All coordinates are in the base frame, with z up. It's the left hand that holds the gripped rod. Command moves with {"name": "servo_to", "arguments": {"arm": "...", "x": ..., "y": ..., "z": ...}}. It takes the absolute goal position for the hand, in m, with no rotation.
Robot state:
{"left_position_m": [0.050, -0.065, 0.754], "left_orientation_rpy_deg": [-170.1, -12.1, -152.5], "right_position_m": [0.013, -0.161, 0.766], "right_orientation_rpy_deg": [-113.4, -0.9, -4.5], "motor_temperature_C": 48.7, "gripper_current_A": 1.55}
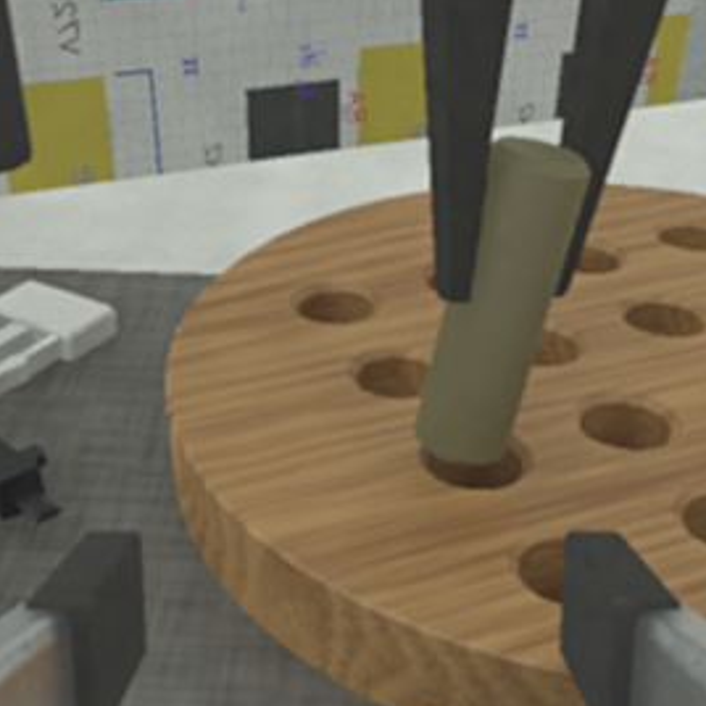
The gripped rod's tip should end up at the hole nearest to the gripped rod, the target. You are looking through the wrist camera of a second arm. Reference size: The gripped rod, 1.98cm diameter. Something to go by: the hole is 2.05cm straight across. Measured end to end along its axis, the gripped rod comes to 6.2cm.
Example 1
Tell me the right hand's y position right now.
-0.161

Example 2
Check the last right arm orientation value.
[-113.4, -0.9, -4.5]

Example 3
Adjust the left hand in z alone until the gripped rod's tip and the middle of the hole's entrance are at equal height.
{"name": "servo_to", "arguments": {"arm": "left", "x": 0.050, "y": -0.065, "z": 0.750}}
